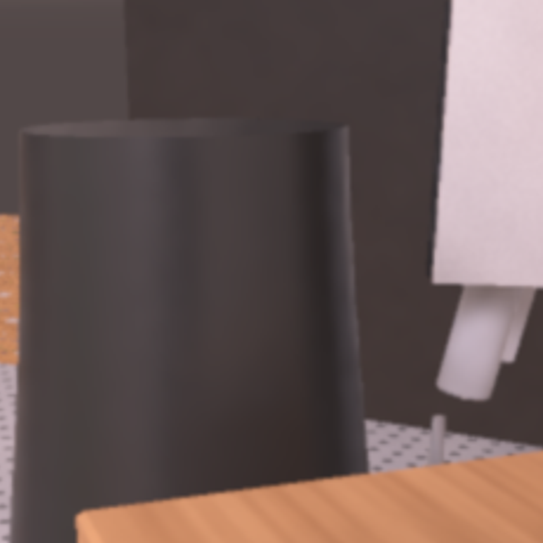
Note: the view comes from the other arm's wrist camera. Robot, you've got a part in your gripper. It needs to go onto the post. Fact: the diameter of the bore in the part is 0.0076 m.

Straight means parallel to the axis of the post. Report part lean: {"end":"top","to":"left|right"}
{"end":"top","to":"right"}

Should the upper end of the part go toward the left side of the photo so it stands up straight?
Yes

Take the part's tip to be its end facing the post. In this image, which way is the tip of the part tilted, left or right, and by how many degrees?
Left, 11 degrees

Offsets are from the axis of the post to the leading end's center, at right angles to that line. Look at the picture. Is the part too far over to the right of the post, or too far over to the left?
right

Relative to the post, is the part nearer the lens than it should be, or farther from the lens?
Nearer
